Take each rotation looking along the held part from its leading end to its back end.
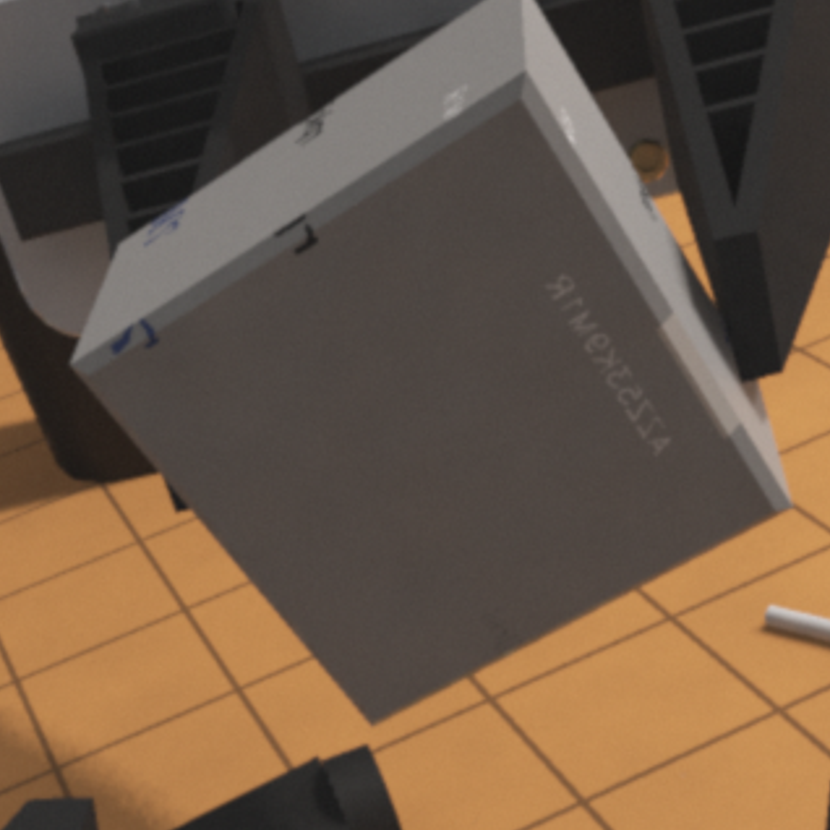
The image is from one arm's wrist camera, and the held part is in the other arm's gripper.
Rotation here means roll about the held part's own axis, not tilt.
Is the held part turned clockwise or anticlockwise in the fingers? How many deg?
18 degrees anticlockwise

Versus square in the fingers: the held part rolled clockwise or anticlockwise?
anticlockwise
